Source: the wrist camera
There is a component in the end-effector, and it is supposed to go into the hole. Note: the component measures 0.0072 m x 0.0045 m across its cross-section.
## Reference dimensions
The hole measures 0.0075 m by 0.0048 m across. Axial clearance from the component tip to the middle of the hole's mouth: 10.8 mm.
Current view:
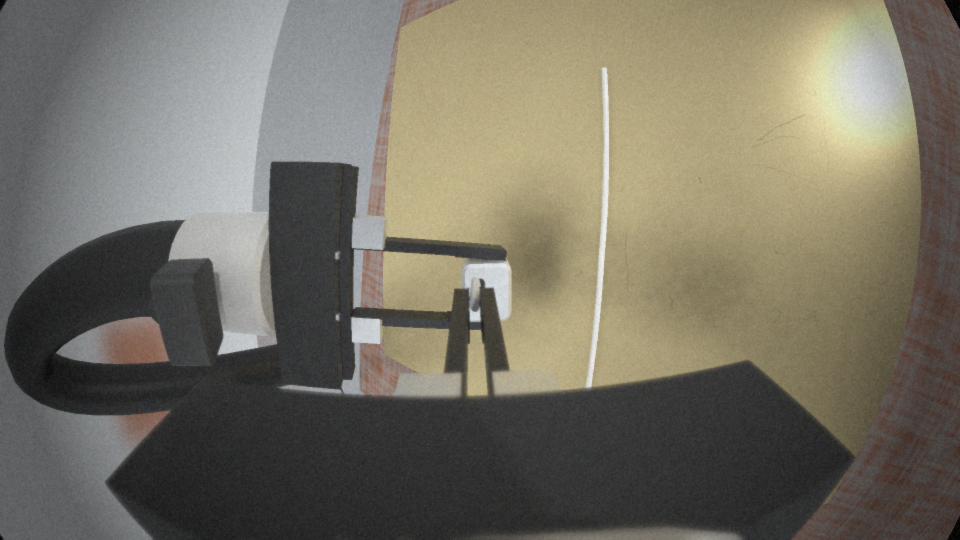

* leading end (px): (475, 283)
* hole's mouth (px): (480, 285)
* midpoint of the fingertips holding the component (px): (474, 300)
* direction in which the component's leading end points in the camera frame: [0.02, -0.30, 0.95]
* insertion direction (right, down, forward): [-0.01, -0.30, 0.96]
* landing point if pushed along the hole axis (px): (475, 276)
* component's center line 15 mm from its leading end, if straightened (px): (476, 294)
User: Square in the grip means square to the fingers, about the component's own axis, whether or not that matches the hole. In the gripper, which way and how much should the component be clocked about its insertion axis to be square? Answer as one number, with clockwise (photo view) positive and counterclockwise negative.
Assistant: 8.2°
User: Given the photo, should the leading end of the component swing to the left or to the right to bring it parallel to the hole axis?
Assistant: left
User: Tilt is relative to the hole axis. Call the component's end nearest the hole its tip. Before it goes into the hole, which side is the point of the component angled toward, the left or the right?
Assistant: It's angled toward the right.
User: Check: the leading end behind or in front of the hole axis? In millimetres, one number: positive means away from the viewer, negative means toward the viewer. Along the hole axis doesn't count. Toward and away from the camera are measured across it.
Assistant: -5
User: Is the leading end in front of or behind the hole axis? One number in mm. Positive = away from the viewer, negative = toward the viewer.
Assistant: -5
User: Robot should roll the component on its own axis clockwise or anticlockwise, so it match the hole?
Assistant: clockwise
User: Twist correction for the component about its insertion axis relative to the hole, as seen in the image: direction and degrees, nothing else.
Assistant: clockwise 8.2°
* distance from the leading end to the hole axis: 6 mm
